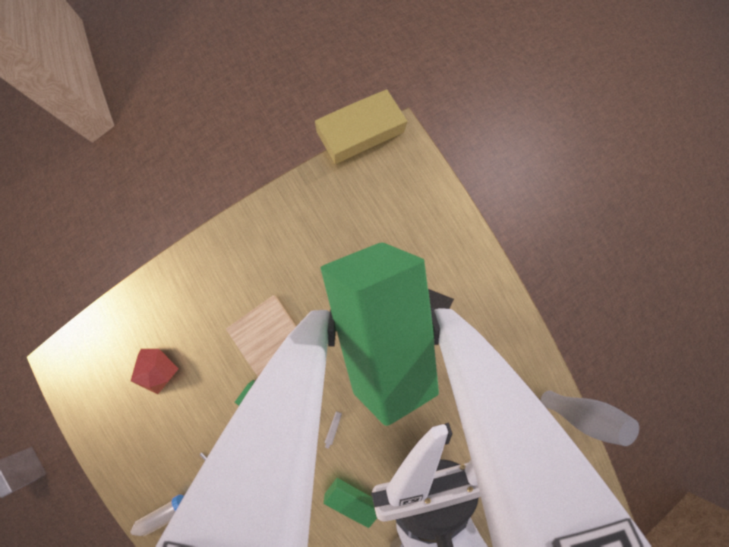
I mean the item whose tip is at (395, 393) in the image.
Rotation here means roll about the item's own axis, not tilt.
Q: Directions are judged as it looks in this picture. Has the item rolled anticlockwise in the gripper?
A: Yes
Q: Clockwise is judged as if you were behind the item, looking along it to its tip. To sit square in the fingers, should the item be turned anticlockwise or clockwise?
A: Clockwise
